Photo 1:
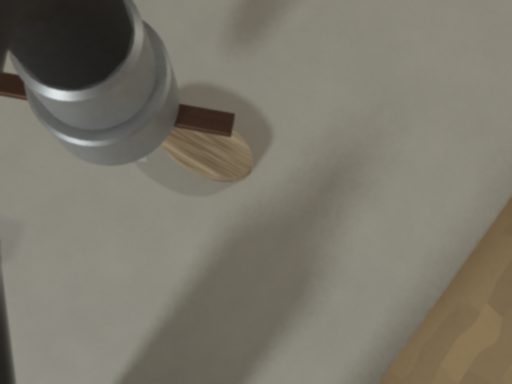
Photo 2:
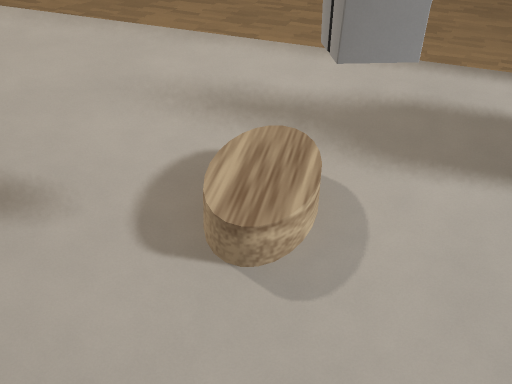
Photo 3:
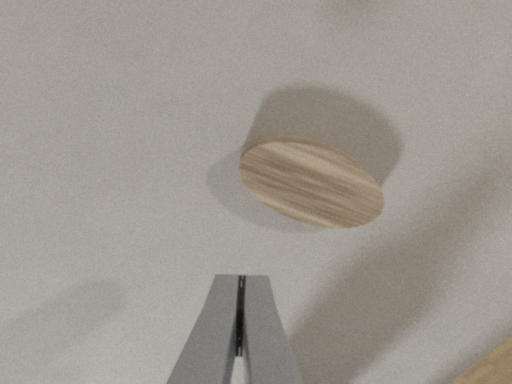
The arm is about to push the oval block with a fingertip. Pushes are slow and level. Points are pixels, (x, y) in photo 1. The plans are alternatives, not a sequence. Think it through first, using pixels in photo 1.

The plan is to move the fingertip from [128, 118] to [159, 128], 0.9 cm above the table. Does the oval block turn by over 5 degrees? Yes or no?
Center of mass: [202, 143]
The line of the push goes through the center of mass.
That leaves almost no lever to turn it.
Answer: No

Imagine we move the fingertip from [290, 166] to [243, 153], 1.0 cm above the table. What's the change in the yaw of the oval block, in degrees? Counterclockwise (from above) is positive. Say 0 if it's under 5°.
Center of mass: [202, 143]
The line of the push goes through the center of mass.
That leaves almost no lever to turn it.
Answer: 0
